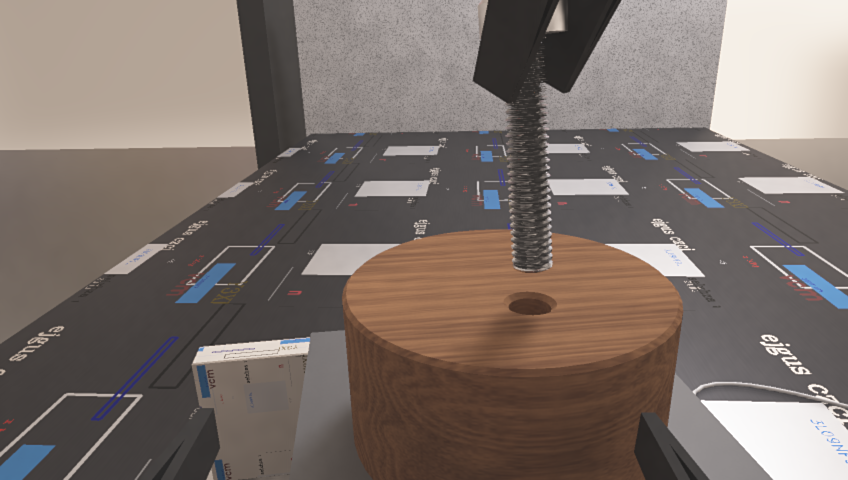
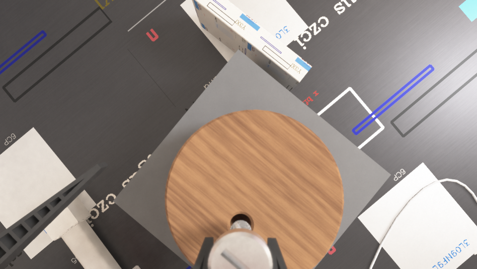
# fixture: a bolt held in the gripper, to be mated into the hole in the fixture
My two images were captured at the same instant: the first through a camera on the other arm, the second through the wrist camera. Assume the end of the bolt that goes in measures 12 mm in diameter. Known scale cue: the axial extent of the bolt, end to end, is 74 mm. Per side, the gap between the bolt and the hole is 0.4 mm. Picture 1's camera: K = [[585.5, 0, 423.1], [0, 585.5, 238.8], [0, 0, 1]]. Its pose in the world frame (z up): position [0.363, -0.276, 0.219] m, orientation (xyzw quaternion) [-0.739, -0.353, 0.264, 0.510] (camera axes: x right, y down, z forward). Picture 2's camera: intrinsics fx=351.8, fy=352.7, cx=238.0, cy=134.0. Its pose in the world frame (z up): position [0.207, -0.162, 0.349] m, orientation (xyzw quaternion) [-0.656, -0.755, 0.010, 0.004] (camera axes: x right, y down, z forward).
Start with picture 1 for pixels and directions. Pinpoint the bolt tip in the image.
[532, 266]
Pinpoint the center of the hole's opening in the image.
[529, 302]
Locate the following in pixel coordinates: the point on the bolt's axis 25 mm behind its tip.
[529, 183]
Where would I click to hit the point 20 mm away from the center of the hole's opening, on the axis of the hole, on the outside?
[532, 240]
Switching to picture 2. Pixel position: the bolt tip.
[240, 230]
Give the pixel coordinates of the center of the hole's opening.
[240, 225]
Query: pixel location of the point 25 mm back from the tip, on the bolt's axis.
[240, 239]
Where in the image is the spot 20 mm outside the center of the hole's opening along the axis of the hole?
[240, 233]
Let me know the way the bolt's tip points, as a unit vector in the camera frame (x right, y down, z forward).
[0.01, 0.11, 0.99]
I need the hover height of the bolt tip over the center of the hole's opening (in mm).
12
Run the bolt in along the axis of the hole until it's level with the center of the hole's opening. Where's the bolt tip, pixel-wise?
[240, 225]
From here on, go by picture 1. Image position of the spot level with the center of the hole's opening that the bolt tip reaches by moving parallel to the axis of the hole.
[531, 303]
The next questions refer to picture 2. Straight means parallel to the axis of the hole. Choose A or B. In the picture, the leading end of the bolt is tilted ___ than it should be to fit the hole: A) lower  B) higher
A
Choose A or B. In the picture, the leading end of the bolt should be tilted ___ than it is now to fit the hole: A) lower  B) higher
B
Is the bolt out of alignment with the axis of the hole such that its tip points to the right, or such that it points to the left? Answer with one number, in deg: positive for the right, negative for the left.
0
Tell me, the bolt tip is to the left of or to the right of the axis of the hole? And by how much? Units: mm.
0 mm
